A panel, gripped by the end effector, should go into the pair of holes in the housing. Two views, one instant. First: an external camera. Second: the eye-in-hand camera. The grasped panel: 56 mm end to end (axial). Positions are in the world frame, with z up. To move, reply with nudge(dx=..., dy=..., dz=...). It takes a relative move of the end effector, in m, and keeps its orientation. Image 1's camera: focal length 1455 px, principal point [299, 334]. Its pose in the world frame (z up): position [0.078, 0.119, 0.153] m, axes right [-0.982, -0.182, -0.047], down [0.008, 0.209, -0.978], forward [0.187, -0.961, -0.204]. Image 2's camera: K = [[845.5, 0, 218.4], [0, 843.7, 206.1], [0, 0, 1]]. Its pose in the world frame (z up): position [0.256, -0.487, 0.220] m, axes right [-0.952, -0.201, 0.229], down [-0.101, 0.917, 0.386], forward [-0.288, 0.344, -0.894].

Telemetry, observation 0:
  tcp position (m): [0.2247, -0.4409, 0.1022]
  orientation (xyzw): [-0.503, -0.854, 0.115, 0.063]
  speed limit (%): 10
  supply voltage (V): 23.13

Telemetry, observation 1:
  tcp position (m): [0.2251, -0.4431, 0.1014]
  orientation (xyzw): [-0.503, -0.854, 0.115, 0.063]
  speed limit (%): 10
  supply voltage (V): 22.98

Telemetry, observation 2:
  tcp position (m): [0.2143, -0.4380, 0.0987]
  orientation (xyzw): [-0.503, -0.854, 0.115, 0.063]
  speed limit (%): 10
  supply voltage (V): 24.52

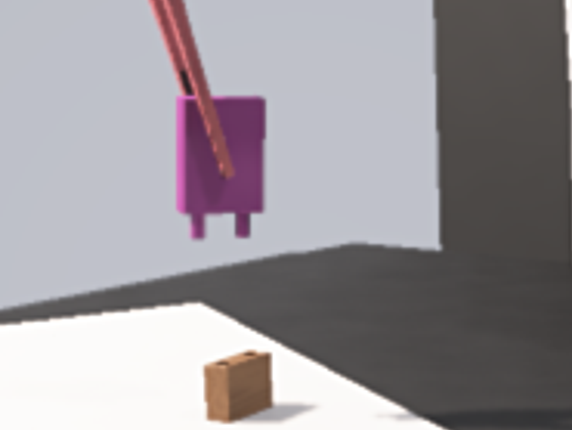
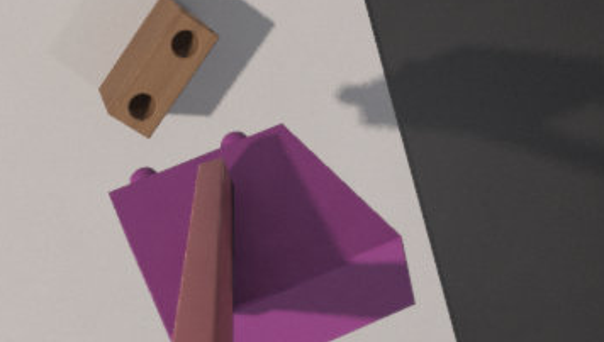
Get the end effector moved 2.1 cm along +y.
nudge(dx=0.0000, dy=0.0210, dz=0.0000)
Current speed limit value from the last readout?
10%
